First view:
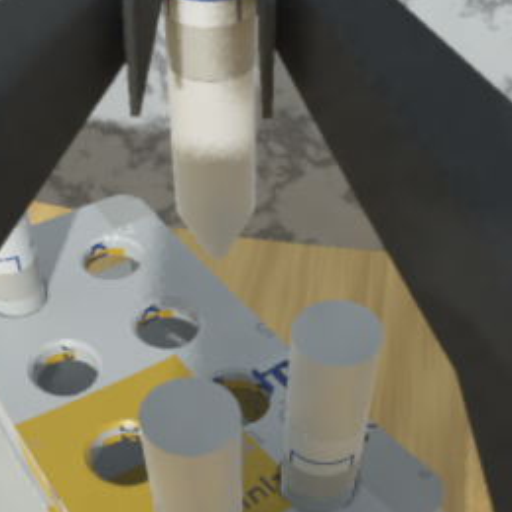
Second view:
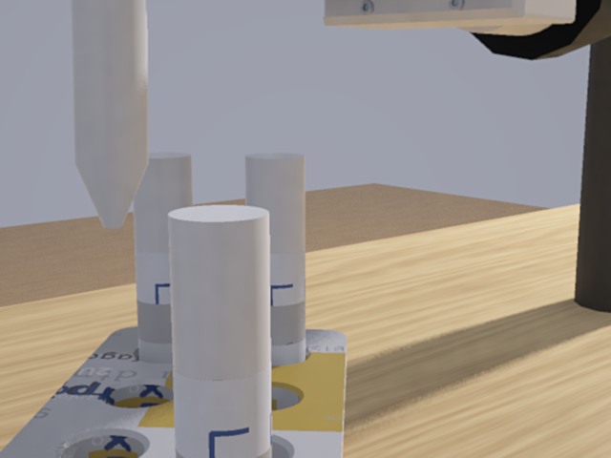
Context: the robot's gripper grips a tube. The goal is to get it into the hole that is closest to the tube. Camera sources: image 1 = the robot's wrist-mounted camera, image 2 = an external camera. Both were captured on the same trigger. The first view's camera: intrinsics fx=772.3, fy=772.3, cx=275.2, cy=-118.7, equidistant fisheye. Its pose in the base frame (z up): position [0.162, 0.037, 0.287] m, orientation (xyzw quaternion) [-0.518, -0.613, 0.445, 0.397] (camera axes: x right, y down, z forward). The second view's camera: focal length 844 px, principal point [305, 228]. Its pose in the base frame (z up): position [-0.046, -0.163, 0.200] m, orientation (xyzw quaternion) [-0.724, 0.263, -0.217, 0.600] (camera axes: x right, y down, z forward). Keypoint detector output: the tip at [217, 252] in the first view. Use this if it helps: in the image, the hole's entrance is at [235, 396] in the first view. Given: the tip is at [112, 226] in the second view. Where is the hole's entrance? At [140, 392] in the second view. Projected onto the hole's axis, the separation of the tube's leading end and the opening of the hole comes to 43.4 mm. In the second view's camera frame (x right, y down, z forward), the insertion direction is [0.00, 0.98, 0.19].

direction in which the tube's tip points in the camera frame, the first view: [-0.02, 0.95, 0.31]
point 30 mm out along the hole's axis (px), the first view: [234, 321]
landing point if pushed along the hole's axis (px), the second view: [120, 407]
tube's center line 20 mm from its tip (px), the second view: [111, 138]
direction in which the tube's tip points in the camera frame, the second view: [-0.02, 0.99, 0.17]
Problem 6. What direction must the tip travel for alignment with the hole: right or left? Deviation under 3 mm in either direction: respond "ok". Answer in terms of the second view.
right
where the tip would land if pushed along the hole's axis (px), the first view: [220, 369]
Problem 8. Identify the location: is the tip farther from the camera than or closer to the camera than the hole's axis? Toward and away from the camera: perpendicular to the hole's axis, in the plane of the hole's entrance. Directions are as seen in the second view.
closer
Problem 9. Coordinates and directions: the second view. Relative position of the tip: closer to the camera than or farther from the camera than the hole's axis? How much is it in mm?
8.4 mm closer
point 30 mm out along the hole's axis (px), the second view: [135, 274]
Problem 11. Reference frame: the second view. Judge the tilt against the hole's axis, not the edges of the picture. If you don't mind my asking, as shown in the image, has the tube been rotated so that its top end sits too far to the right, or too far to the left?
Its top end sits 2° too far to the right.
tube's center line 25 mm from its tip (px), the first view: [214, 166]
